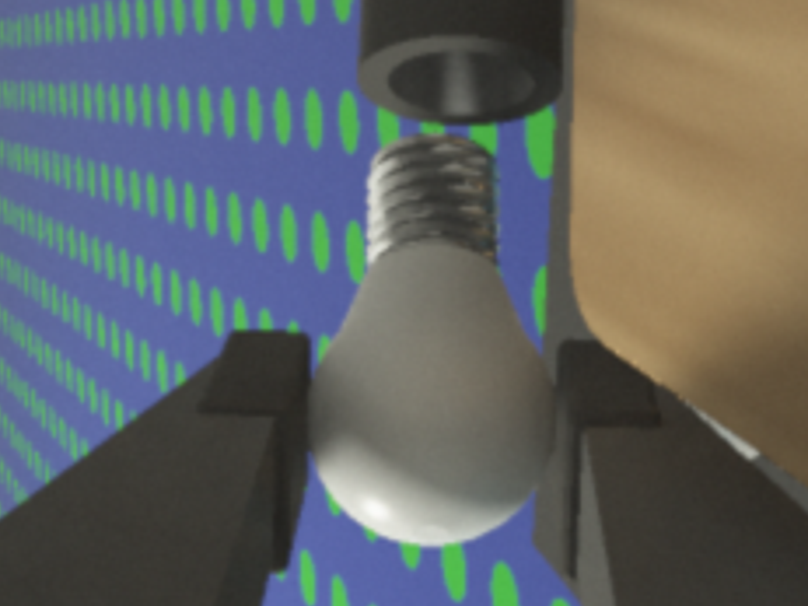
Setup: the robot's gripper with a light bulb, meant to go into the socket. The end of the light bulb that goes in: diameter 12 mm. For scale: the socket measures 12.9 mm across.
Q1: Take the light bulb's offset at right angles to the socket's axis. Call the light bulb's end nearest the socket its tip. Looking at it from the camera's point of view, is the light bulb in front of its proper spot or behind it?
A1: behind
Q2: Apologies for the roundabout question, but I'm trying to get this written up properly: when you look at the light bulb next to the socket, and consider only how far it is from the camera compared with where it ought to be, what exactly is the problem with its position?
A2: It's too far from the camera
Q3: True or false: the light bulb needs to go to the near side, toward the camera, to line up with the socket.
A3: True
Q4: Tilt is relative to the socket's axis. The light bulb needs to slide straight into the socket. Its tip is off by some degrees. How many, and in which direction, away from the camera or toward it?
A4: 9 degrees, away from the camera.
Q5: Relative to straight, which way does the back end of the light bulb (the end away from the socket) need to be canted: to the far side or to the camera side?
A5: Far side
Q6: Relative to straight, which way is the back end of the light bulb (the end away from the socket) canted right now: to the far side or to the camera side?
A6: Camera side
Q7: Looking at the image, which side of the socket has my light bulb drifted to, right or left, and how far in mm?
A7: Left, 2.0 mm
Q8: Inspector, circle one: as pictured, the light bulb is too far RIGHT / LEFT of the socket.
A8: Left
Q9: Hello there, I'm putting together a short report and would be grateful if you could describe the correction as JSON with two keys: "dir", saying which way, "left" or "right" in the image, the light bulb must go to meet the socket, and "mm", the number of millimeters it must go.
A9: {"dir": "right", "mm": 2.0}
